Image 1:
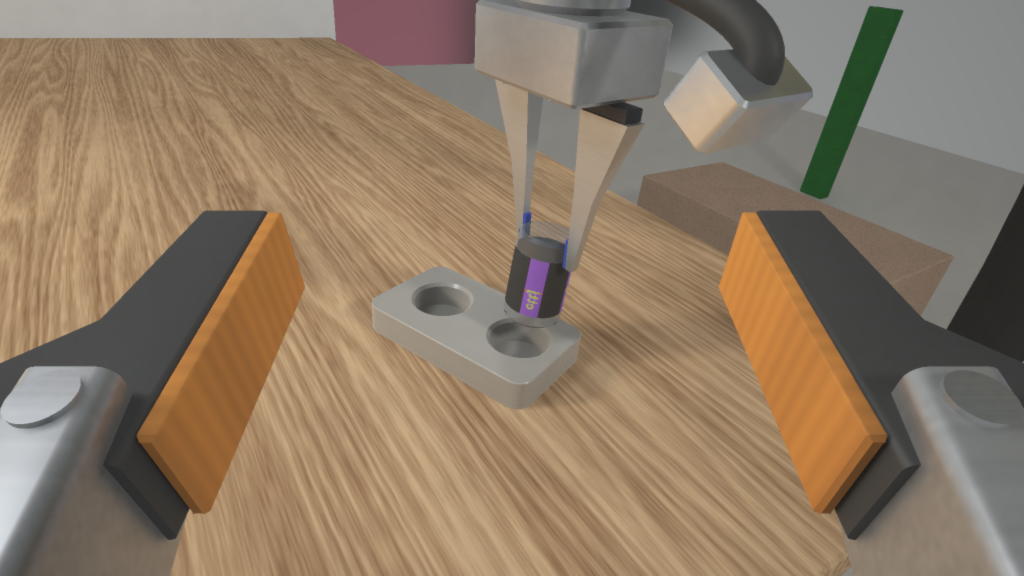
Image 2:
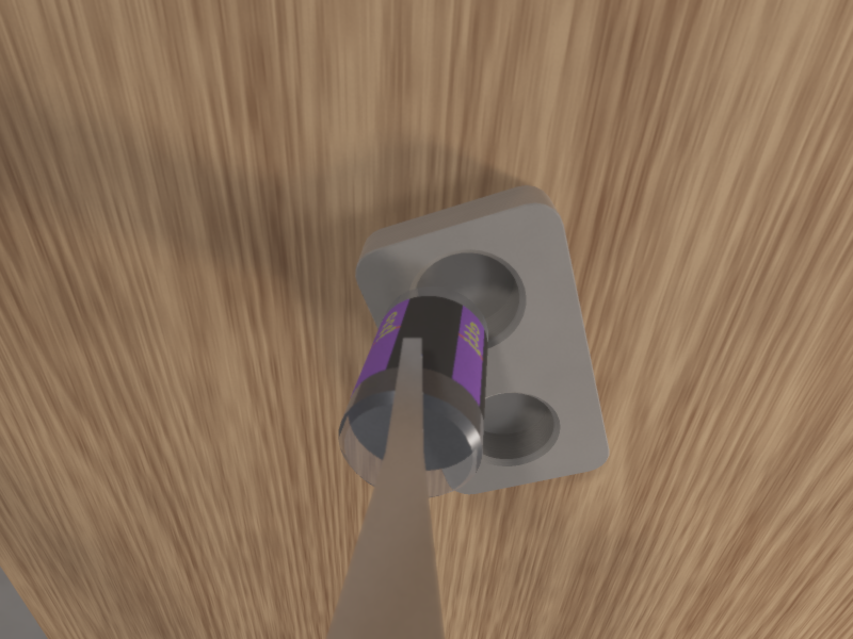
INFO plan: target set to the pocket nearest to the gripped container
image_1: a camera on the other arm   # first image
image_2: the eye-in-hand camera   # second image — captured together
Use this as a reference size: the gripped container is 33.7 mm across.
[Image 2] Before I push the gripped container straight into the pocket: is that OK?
No. Tilt the gripped container's tail end 6° right, pivoting on its leading end. Shift the gripped container 10.4 mm right and 3.7 mm toward the camera. Then push it straight in.
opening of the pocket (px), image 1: (519, 336)
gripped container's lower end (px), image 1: (530, 314)
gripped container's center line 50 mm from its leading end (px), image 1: (548, 236)
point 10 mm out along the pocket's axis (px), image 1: (521, 322)
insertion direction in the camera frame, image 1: [-0.09, 0.85, 0.52]
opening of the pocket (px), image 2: (466, 304)
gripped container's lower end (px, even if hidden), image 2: (435, 330)
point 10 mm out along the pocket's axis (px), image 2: (467, 319)
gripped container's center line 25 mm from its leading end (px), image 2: (424, 378)
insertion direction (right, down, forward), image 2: [0.02, -0.52, 0.86]
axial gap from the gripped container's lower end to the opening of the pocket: 10.1 mm
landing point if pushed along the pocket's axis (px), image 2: (435, 314)
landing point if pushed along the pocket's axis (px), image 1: (529, 328)
